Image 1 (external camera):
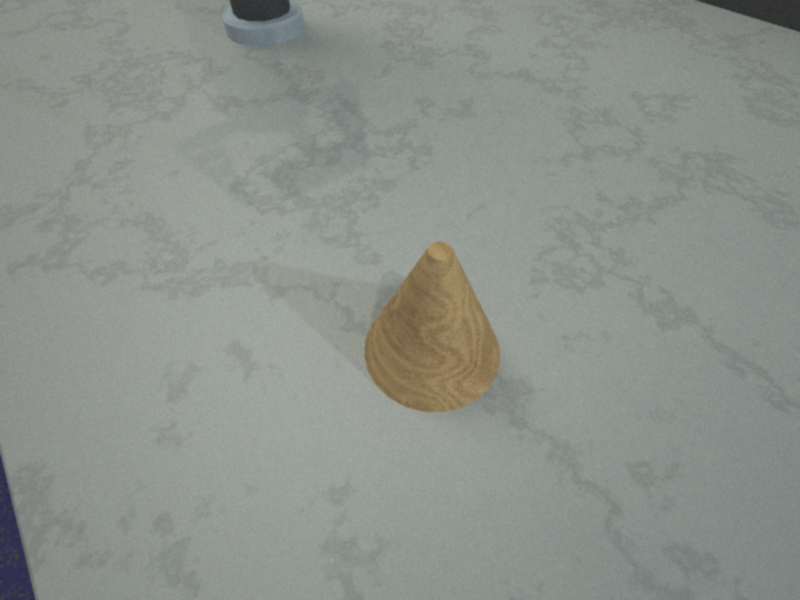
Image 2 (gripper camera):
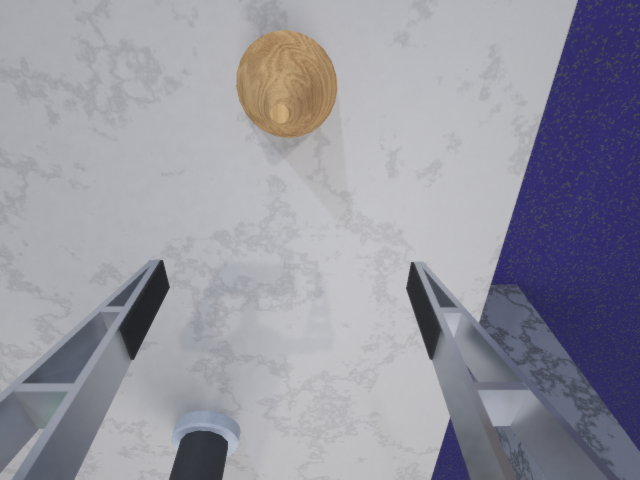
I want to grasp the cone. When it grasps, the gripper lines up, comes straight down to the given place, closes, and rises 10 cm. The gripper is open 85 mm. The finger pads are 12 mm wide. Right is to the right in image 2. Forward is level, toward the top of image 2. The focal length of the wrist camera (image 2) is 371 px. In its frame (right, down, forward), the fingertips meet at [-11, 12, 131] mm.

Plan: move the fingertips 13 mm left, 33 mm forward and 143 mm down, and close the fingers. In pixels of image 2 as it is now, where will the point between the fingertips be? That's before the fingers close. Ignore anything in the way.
[276, 93]

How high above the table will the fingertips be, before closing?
52 mm

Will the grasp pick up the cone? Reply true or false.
true

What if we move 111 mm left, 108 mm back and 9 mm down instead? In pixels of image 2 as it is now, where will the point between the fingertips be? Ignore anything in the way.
[86, 429]

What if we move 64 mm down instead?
[294, 195]

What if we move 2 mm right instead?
[293, 274]

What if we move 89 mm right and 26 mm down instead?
[506, 234]
